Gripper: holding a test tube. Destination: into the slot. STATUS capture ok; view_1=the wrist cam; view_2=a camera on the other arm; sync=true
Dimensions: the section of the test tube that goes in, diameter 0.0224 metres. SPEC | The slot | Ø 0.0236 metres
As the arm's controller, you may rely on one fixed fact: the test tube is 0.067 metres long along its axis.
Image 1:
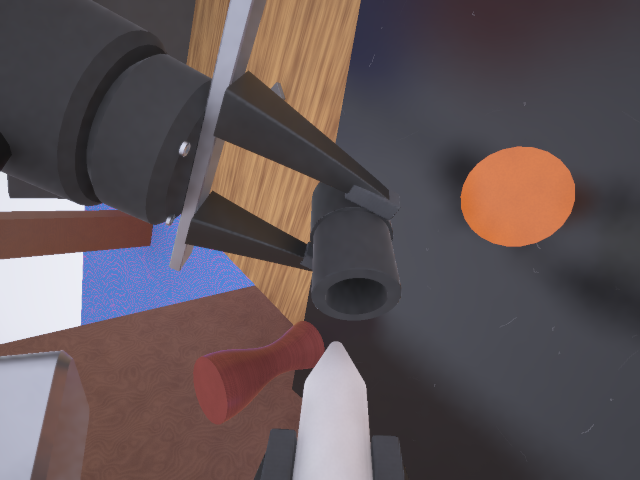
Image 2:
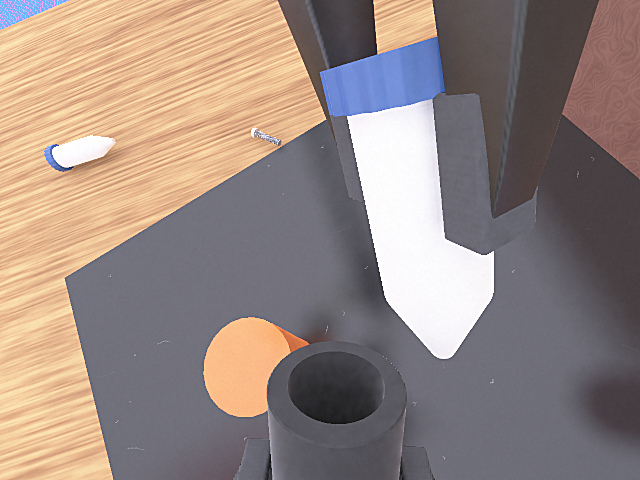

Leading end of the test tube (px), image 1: [336, 346]
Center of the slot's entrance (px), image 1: [356, 297]
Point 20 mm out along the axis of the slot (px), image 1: [360, 348]
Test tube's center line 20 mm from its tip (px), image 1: [335, 388]
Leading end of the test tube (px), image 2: [442, 349]
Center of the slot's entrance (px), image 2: [336, 382]
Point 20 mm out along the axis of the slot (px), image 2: [336, 310]
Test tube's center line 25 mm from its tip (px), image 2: [433, 268]
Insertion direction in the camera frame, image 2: [0.01, 0.95, 0.31]
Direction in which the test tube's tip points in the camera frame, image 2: [0.26, 0.85, 0.45]
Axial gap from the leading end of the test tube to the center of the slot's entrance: 6 mm
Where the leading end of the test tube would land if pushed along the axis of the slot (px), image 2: [439, 370]
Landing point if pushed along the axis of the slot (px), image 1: [335, 332]
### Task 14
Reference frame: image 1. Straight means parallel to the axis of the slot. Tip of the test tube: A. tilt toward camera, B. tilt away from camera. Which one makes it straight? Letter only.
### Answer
A
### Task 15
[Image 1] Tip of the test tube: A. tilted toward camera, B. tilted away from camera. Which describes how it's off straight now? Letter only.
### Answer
B
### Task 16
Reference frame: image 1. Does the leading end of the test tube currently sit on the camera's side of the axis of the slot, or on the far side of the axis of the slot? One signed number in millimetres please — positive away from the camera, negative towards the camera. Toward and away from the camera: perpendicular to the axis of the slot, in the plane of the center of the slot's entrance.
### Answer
26
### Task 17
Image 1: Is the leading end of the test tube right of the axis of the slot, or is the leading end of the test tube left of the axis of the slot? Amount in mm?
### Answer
9 mm left
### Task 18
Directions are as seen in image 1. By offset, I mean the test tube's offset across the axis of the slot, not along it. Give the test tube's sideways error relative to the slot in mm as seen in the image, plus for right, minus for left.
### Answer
-9 mm
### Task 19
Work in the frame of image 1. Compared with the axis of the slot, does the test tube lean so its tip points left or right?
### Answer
Right
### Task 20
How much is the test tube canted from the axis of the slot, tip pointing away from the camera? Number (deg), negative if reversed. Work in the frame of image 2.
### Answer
13.3
